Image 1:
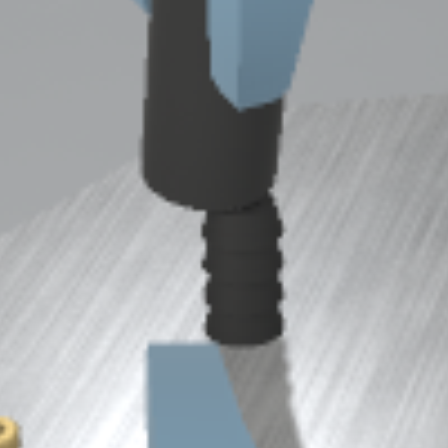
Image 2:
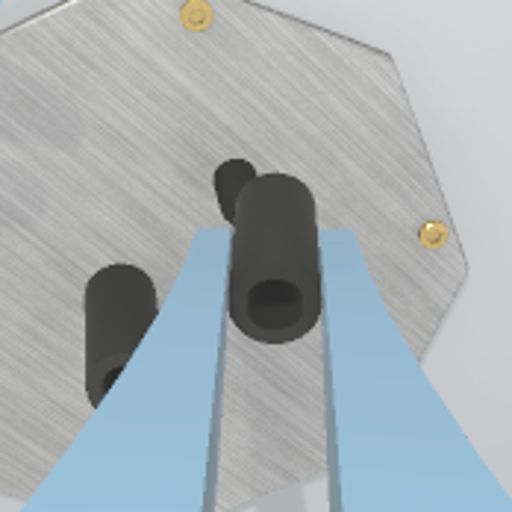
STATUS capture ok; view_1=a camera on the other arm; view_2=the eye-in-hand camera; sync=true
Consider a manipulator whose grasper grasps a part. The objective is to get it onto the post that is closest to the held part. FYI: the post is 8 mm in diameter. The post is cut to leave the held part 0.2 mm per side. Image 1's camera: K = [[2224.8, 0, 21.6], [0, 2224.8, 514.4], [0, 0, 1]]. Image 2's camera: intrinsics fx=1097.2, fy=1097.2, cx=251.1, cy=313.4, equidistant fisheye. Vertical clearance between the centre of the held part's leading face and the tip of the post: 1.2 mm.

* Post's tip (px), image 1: [241, 200]
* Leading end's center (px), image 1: [208, 173]
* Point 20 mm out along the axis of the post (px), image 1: [237, 3]
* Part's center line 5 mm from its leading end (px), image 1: [211, 129]
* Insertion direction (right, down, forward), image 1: [0.08, 0.81, 0.58]
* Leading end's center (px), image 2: [275, 208]
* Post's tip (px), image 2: [246, 213]
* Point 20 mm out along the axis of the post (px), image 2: [263, 269]
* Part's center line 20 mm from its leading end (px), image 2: [275, 268]
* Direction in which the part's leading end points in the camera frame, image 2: [0.02, -0.53, 0.85]
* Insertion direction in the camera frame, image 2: [-0.14, -0.50, 0.85]
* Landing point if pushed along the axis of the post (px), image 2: [274, 205]
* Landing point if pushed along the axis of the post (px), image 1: [208, 184]

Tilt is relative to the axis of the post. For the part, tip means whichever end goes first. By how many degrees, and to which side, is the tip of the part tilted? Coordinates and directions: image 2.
9° to the right

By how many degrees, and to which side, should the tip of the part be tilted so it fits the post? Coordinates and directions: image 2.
9° to the left

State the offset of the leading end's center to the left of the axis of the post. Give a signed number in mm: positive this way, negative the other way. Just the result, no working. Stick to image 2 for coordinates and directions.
-4.8

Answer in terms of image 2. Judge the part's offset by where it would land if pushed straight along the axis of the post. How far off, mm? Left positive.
-4.8 mm

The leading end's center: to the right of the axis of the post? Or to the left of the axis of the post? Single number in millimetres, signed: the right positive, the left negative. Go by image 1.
-3.2
